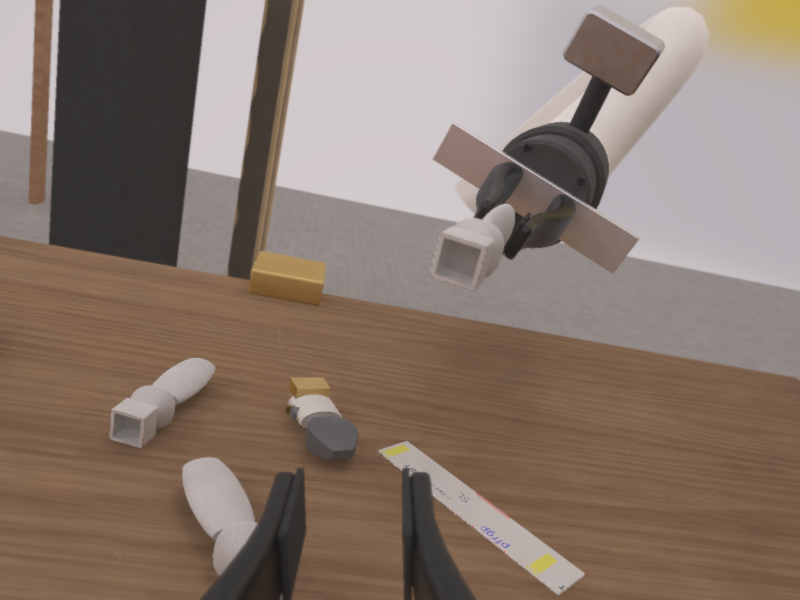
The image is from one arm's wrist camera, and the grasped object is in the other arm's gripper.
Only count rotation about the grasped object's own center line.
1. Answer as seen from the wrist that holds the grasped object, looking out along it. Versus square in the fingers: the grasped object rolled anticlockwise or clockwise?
Clockwise

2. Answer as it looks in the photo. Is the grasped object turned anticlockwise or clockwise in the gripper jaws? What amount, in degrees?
Anticlockwise, 16 degrees
